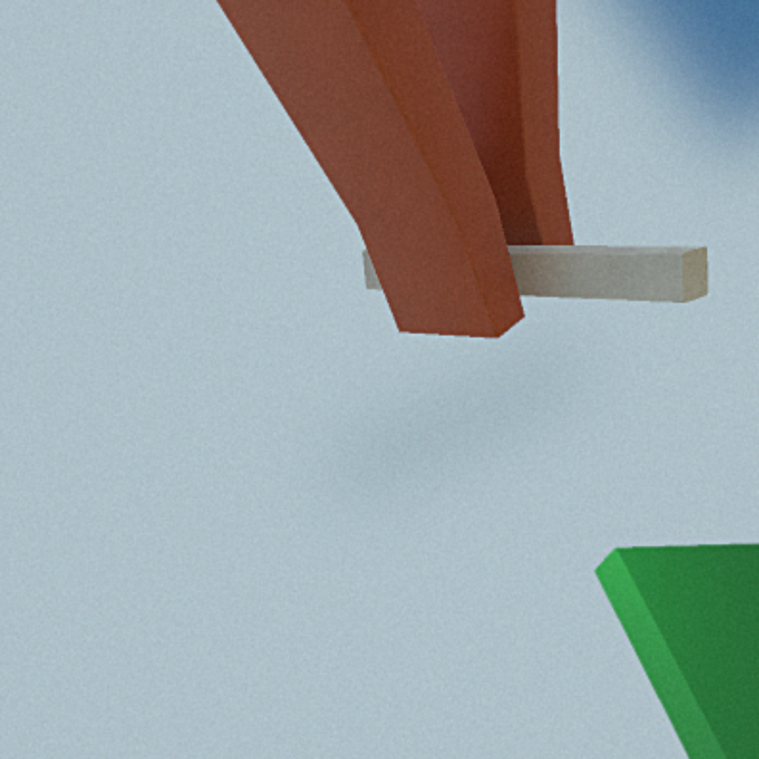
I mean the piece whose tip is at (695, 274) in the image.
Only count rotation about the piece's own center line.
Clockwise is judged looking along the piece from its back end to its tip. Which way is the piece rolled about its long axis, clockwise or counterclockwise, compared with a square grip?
Counterclockwise
